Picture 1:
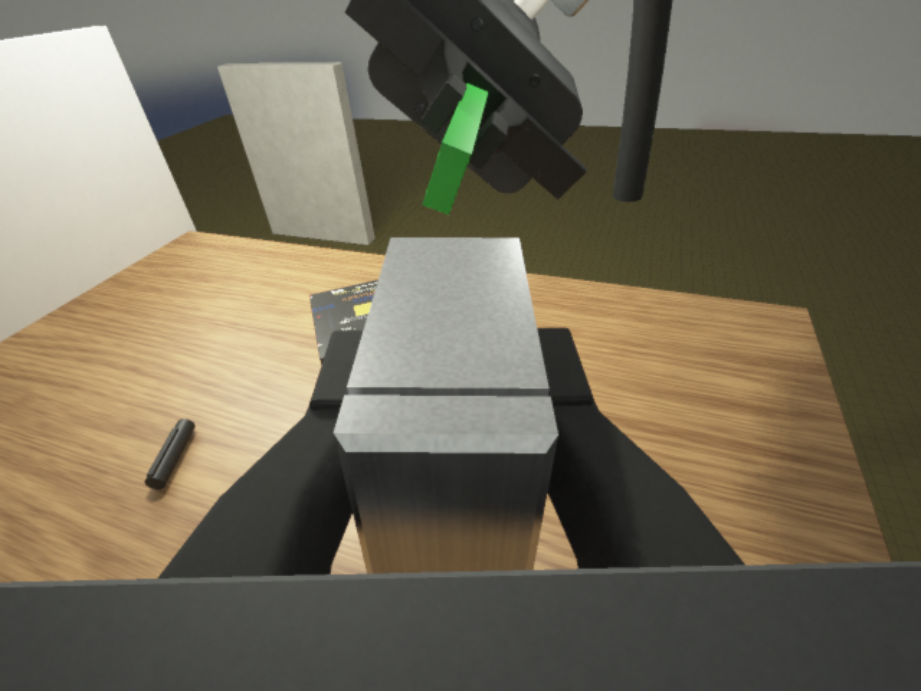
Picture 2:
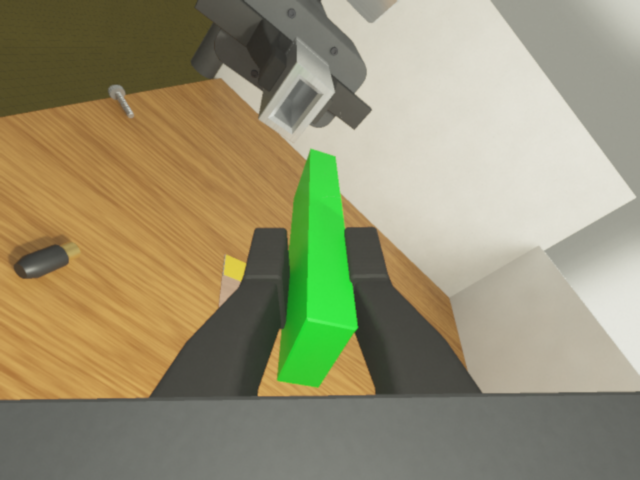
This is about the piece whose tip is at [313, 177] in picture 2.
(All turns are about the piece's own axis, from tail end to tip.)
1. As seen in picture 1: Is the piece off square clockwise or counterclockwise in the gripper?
counterclockwise
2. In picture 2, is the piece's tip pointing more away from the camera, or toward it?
away
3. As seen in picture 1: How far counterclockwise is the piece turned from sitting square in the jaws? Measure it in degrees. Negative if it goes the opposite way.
19
